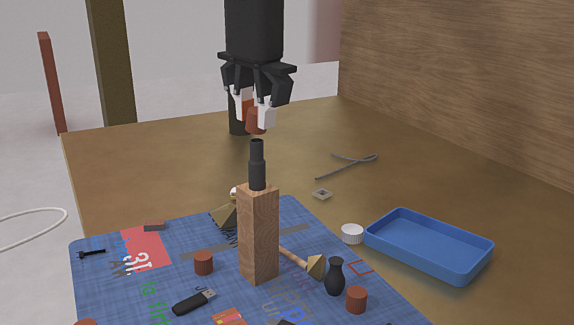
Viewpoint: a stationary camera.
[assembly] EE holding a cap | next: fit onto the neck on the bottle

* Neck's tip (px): (256, 140)
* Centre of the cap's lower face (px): (255, 129)
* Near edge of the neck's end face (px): (256, 142)
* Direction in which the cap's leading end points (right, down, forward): [-0.17, 0.85, 0.50]
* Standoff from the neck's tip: 11.7 mm
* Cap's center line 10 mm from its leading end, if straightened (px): (255, 119)
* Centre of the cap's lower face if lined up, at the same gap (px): (256, 129)
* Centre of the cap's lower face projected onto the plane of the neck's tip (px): (255, 141)

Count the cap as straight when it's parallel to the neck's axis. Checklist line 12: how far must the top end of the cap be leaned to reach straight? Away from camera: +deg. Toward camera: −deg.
8°

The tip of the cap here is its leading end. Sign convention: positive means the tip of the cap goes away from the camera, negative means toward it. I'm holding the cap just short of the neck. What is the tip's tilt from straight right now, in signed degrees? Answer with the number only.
8

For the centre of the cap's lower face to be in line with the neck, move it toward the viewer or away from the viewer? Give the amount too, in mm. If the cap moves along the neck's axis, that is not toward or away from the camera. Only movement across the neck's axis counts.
Unclear from this view: somewhere between 6.0 mm toward and 6.0 mm away. I'd look again from closer, or from another side.

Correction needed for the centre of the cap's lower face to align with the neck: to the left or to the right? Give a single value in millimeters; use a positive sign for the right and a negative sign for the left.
0.6

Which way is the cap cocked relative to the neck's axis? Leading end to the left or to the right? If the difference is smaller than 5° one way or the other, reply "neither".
Left
